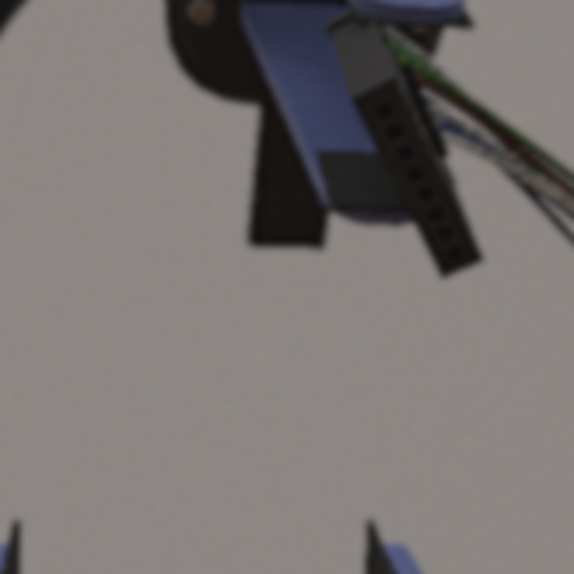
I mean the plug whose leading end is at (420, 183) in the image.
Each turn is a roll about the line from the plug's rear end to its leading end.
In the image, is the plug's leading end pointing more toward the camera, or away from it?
toward
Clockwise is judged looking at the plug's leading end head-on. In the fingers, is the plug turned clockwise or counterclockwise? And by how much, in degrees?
counterclockwise, 31.7°
